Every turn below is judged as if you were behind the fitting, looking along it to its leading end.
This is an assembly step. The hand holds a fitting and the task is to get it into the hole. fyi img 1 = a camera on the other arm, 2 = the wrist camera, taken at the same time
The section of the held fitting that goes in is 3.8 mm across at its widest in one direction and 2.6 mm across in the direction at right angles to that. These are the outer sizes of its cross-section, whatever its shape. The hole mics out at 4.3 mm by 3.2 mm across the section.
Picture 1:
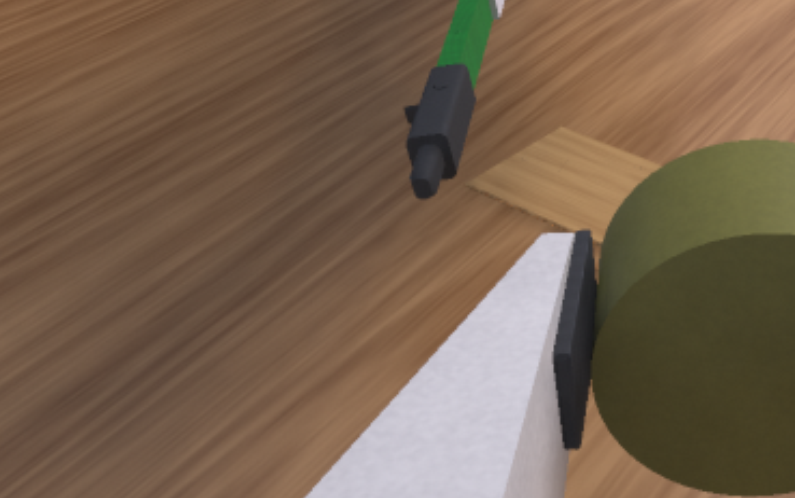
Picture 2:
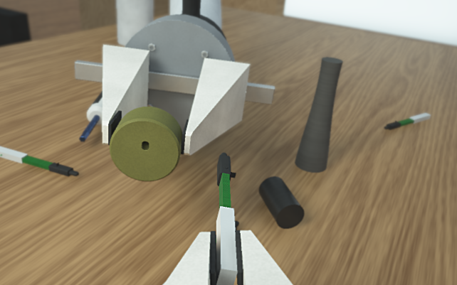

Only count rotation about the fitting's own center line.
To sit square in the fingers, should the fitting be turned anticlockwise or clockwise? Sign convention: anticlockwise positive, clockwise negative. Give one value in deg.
+14

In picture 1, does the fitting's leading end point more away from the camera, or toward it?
toward

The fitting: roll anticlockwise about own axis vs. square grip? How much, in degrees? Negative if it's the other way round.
-14
